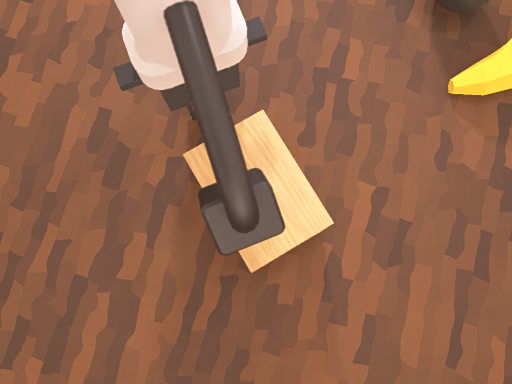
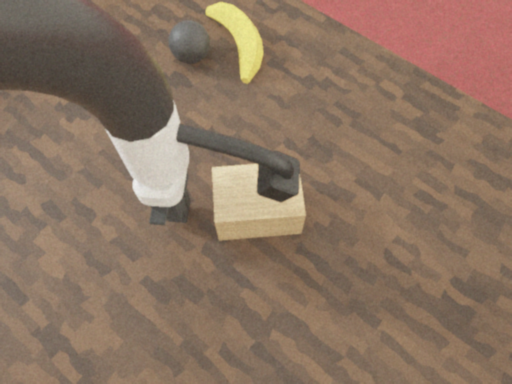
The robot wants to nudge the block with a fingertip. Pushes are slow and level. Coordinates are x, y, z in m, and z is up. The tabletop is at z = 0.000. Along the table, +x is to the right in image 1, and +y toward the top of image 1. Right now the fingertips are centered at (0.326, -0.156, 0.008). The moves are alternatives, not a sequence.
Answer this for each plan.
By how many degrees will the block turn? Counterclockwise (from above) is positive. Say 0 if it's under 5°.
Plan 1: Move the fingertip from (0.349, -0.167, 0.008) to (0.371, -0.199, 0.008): -10
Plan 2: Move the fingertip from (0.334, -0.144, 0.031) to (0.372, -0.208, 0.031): -18
